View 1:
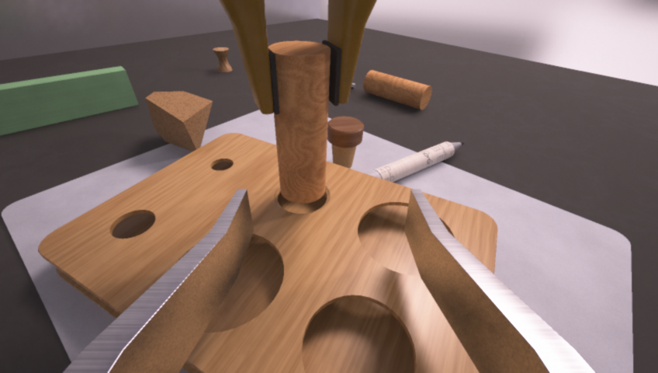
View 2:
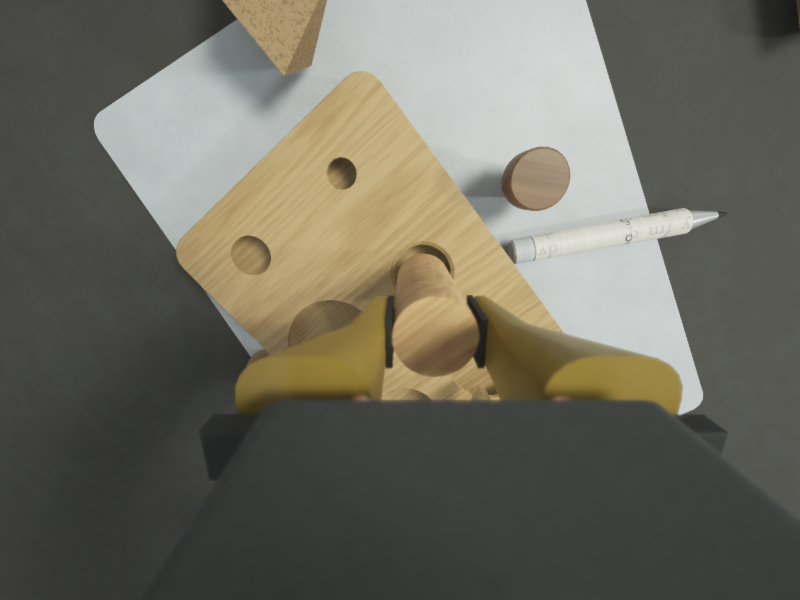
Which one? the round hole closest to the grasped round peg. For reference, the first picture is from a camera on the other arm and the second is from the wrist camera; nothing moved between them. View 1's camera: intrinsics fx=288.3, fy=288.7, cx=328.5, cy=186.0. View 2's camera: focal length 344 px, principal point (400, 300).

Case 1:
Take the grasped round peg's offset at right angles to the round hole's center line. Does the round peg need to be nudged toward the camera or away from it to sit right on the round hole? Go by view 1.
Away from it

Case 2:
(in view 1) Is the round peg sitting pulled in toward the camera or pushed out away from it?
Pulled in toward the camera, 1.6 mm.

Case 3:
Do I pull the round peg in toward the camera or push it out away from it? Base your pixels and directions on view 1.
Push it out away from the camera, 1.6 mm.
